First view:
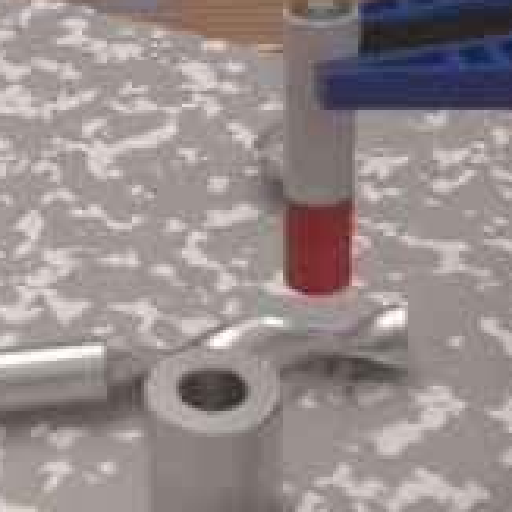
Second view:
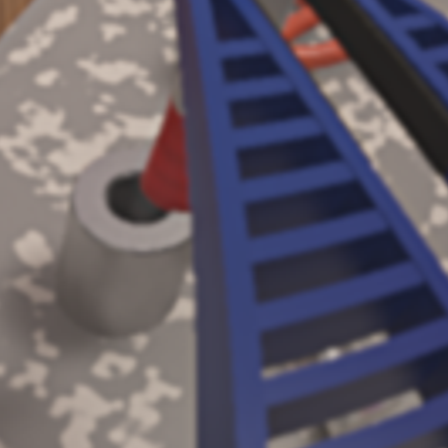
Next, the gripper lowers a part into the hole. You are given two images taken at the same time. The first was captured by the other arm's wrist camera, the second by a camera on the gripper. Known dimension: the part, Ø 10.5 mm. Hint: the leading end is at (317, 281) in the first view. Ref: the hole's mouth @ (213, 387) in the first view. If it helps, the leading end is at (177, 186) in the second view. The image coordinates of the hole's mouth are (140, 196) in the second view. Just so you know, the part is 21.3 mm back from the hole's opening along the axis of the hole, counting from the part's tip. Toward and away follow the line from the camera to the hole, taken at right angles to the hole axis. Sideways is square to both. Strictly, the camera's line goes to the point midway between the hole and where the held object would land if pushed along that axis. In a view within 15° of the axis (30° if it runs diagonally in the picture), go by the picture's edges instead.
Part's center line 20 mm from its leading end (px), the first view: (319, 164)
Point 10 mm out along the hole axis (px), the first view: (213, 340)
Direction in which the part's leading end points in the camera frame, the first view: [0.08, 0.80, 0.60]
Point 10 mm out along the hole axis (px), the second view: (150, 156)
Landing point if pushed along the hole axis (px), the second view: (151, 275)
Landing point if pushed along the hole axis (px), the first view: (311, 385)
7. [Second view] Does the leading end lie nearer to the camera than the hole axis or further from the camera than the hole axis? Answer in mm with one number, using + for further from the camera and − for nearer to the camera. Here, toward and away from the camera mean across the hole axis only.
-15
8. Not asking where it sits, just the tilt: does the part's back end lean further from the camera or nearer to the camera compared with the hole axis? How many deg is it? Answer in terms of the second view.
3° further
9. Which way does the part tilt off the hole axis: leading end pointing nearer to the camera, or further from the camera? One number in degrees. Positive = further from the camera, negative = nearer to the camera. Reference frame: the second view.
-3
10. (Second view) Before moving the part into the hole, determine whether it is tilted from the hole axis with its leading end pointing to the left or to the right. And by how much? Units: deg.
6° left
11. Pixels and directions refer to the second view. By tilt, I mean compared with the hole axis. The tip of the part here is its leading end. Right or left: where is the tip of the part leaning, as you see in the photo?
left
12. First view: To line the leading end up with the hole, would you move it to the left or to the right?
Left
